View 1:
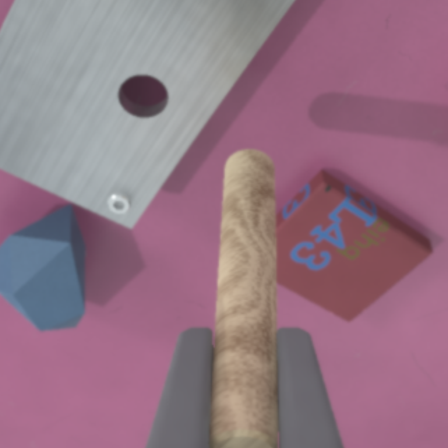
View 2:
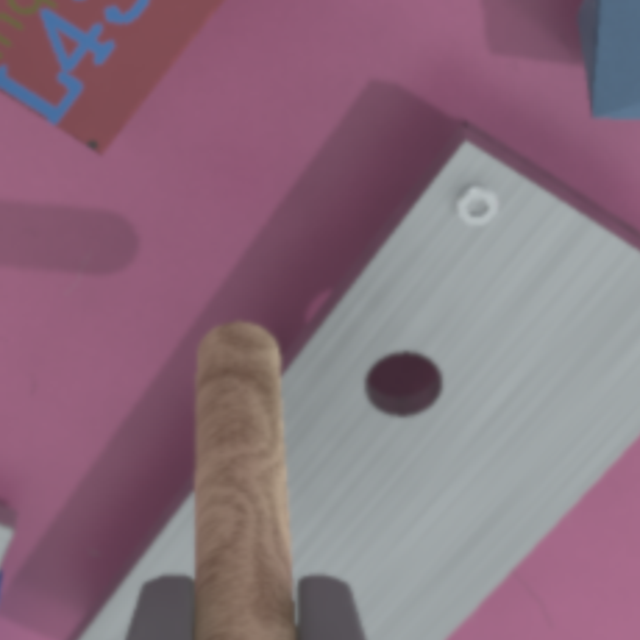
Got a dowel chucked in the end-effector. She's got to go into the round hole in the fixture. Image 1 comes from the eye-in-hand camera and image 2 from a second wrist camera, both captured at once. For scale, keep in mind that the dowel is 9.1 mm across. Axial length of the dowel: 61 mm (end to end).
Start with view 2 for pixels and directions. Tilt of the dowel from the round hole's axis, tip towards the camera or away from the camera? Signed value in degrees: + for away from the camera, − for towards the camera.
0
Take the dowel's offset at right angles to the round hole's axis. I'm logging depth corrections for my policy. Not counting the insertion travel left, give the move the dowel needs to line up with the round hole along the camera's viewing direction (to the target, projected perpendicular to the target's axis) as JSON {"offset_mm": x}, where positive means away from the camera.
{"offset_mm": 12}
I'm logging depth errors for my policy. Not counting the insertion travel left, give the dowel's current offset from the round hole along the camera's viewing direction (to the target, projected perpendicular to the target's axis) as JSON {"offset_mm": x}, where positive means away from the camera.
{"offset_mm": -12}
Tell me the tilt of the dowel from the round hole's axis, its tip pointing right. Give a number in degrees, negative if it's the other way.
-1
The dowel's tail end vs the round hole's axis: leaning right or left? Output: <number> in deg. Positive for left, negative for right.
-1
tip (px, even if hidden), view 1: (249, 167)
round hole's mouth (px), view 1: (143, 96)
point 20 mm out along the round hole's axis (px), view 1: (130, 158)
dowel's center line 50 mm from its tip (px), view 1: (244, 384)
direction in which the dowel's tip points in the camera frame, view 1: [0.02, -0.67, 0.74]
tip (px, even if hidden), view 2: (238, 353)
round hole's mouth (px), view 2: (403, 384)
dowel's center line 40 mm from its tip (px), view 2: (243, 588)
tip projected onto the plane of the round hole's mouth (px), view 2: (238, 312)
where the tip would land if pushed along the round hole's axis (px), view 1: (249, 140)
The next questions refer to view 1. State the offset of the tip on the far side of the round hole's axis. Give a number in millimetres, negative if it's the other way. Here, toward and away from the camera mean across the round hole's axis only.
8
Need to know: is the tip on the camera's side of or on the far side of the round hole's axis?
far side
